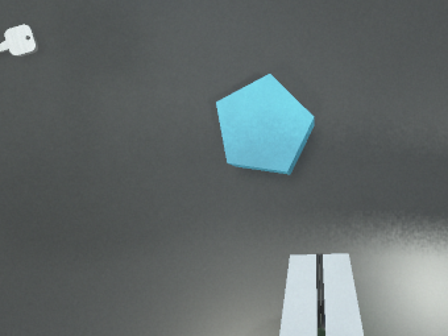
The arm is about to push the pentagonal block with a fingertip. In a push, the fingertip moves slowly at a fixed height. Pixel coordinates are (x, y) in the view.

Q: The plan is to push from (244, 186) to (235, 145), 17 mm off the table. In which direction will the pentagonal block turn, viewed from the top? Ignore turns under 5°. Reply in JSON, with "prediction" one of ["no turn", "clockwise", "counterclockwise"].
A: {"prediction": "clockwise"}
